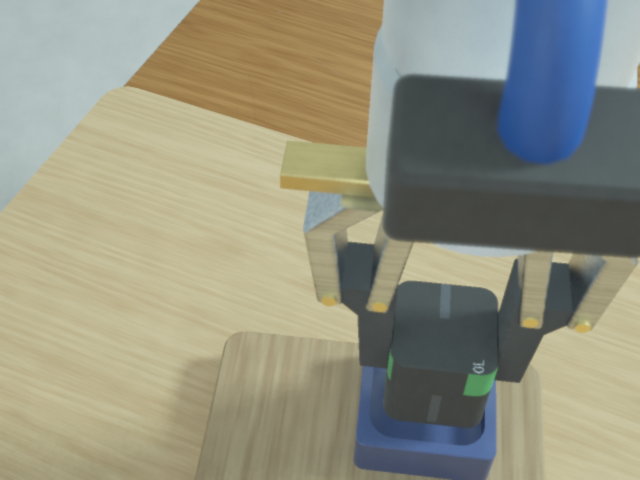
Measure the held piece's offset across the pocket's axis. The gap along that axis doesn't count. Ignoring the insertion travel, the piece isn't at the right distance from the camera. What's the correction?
Bring it closer to the camera.
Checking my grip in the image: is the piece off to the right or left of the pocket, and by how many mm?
Right, 1.2 mm
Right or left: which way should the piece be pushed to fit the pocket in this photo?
It should be pushed to the left.
